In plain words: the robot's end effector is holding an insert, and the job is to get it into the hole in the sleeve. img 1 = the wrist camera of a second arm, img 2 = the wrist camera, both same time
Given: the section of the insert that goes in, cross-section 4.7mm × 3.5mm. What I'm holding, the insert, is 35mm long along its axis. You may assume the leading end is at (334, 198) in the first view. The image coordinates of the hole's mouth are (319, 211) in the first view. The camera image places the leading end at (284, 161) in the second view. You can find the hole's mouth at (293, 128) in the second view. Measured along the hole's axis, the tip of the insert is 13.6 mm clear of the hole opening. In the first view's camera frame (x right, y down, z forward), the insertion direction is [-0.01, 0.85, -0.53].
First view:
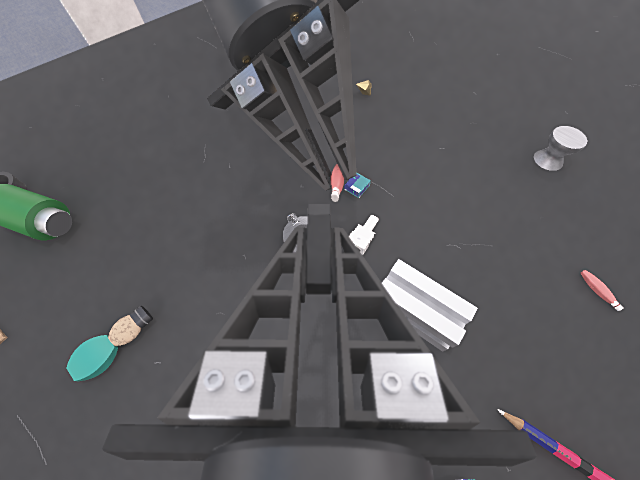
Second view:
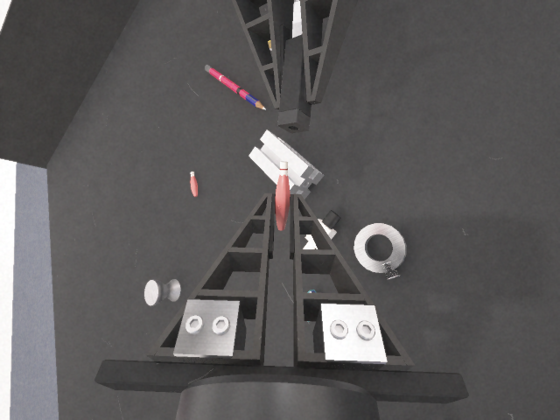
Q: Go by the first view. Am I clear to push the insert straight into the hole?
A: Not yet. Swing the insert's back end 6° left and 16° closer to the camera, pivoting on its leading end. Turn it 14° counterclockwise, as seen from its back end. Shift the insert 7.8 mm left and 6.7 mm closer to the camera. Then guide it straight in.
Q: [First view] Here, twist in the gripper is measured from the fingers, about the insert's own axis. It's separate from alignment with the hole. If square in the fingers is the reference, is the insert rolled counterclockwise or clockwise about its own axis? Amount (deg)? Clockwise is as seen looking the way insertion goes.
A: Hard to tell from this view: probably between 17° counterclockwise and 54° counterclockwise. A closer look or another angle would help.
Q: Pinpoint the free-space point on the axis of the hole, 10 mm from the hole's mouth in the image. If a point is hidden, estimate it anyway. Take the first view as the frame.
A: (319, 195)
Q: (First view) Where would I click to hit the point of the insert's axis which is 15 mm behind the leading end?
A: (337, 182)
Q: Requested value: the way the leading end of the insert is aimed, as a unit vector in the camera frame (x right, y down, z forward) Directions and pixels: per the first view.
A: [-0.14, 0.66, -0.73]
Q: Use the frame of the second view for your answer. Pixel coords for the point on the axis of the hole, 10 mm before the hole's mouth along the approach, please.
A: (291, 150)
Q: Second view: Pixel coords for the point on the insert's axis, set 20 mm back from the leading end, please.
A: (282, 201)
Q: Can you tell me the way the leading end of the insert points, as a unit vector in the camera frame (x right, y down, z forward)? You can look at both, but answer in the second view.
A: [0.03, -0.97, -0.26]
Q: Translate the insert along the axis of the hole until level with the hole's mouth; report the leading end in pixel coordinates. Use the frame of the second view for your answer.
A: (286, 134)
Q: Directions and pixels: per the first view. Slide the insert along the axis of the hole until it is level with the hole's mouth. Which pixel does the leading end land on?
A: (335, 219)
